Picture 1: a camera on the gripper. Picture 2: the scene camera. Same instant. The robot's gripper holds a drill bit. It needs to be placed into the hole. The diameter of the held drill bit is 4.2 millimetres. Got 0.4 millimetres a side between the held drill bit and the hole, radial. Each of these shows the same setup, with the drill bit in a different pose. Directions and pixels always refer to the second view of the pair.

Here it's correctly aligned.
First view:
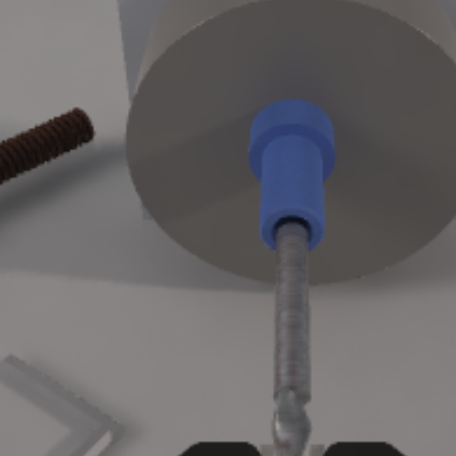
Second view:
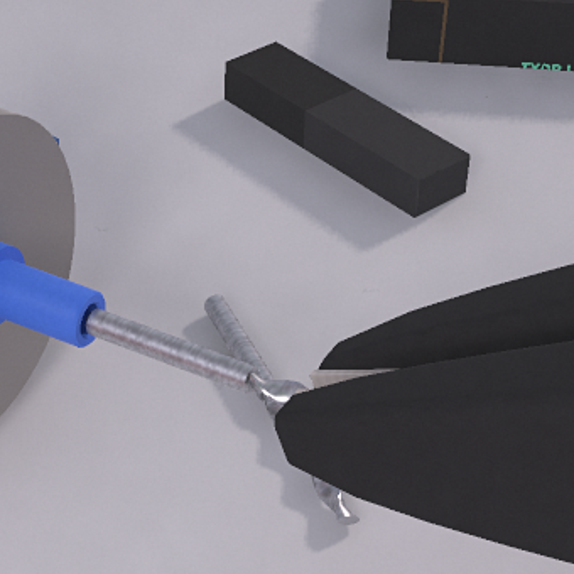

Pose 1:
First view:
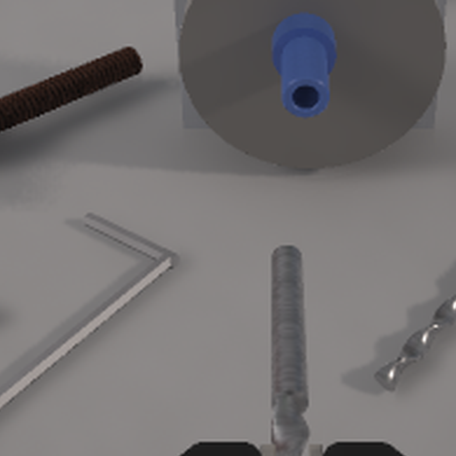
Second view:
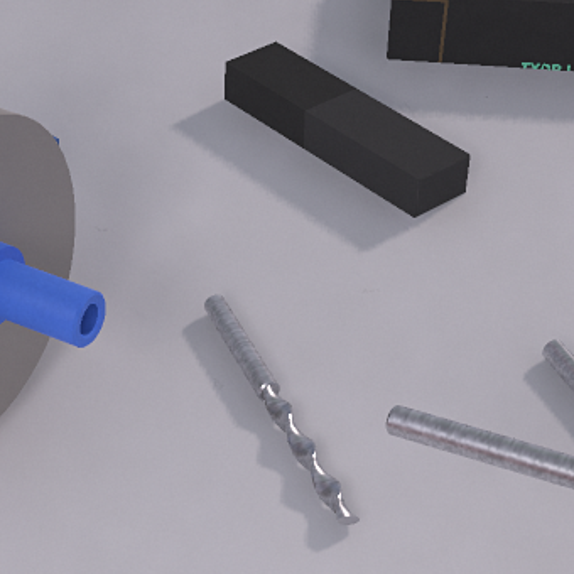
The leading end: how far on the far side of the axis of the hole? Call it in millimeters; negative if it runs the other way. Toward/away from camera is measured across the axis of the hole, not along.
-6.4
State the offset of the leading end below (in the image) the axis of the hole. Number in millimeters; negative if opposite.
-1.7
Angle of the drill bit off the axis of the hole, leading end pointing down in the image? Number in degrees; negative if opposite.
4
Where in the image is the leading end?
(391, 418)
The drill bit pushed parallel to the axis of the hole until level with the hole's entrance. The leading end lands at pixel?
(75, 302)
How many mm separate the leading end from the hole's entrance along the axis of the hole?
51.7 mm

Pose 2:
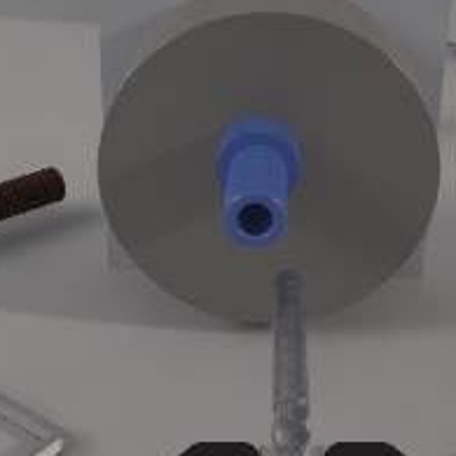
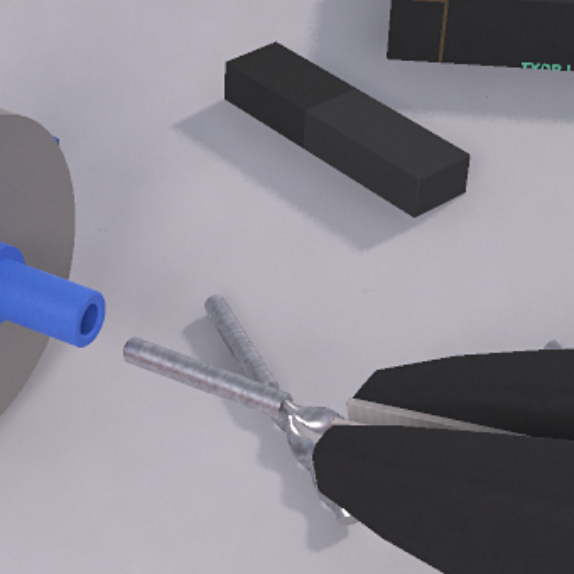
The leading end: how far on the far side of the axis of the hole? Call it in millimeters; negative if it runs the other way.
8.9
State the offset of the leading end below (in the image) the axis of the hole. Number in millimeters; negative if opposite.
2.0
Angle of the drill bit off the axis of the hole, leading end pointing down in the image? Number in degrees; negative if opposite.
0
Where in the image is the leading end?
(128, 348)
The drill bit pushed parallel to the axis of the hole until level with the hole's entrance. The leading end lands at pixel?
(111, 342)
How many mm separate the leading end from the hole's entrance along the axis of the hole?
3.2 mm

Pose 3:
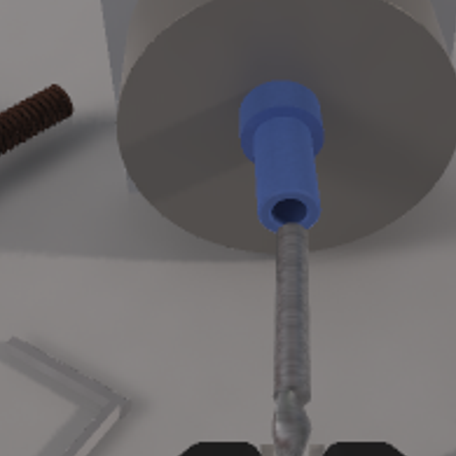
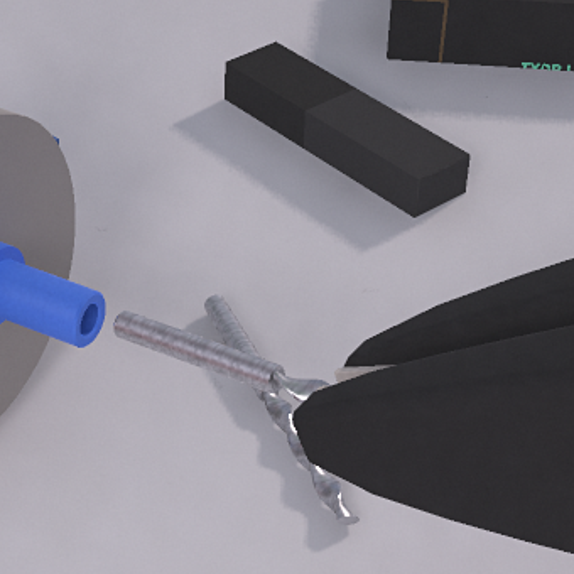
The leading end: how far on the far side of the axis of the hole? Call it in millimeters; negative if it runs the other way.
-1.1
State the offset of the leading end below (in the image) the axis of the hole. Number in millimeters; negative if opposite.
-1.2
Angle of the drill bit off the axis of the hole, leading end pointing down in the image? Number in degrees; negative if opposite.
0
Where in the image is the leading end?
(120, 323)
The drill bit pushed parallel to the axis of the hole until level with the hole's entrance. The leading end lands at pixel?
(90, 312)
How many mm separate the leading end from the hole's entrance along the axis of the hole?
5.4 mm

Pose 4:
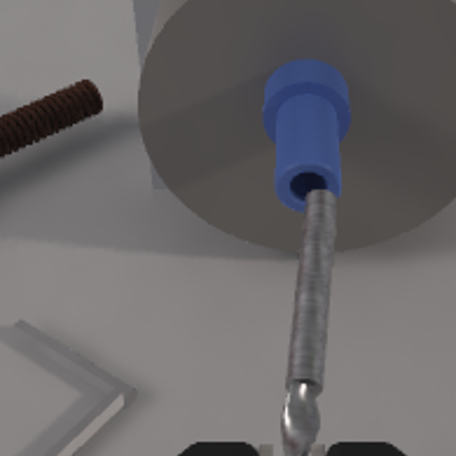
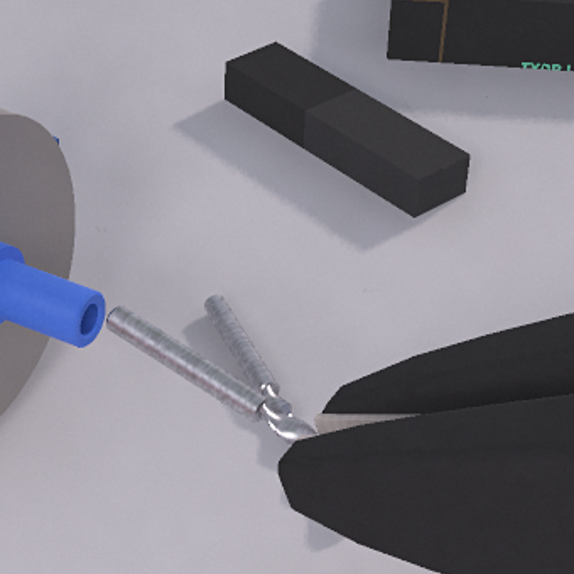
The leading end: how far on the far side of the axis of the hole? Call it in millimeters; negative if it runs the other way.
0.7
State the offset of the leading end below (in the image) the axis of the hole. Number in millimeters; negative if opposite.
-1.8
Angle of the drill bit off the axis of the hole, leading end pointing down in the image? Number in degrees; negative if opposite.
-11
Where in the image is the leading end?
(113, 316)
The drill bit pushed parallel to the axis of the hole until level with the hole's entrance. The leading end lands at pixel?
(96, 310)
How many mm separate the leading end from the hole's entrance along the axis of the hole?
2.9 mm

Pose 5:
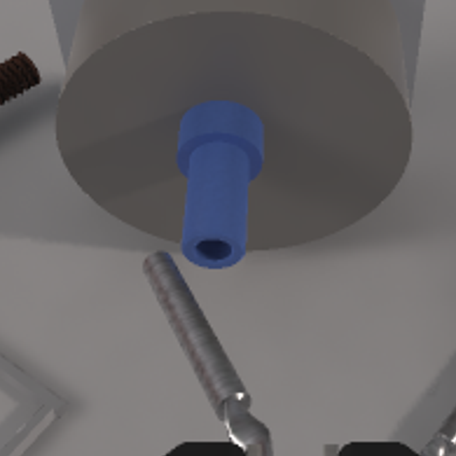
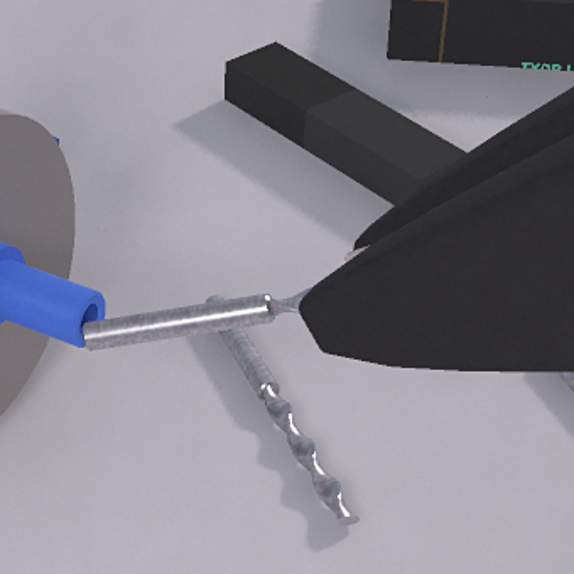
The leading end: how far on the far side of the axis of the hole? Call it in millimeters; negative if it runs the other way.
-7.4
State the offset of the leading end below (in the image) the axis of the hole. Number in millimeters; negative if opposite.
2.6
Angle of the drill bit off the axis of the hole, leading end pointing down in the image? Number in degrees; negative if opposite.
28
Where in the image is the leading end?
(85, 337)
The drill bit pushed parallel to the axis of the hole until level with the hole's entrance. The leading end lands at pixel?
(63, 328)
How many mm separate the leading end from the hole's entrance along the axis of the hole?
4.0 mm
